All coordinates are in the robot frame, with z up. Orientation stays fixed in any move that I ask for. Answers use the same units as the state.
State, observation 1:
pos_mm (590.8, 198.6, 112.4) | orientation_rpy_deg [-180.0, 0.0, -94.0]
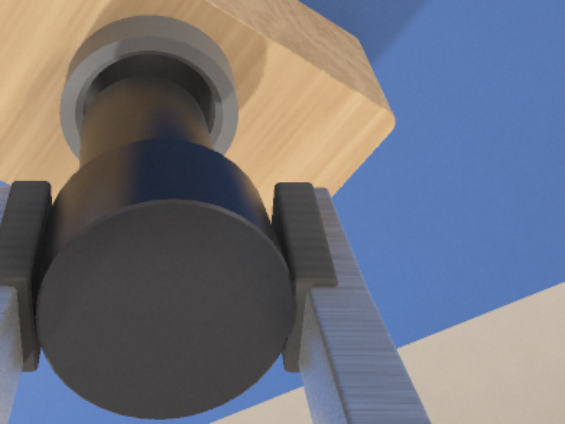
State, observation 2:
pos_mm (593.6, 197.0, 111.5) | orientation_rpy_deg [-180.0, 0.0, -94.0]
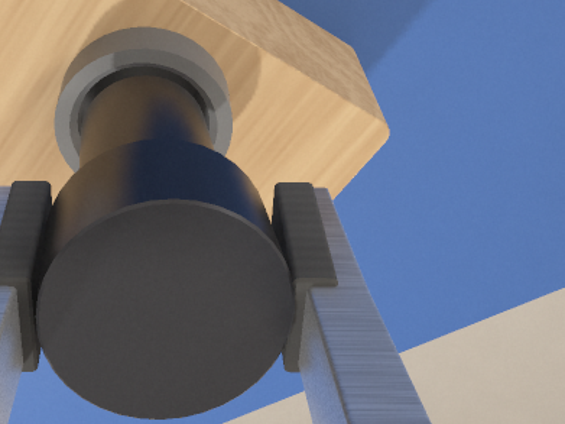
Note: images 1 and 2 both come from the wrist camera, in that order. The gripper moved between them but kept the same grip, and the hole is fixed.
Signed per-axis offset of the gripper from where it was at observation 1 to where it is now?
(2.8, -1.6, -0.9)

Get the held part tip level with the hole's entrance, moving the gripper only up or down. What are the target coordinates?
(593.6, 197.0, 102.1)

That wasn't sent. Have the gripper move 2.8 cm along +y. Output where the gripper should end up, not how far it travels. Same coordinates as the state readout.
(593.6, 225.0, 111.5)

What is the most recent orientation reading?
[-180.0, 0.0, -94.0]
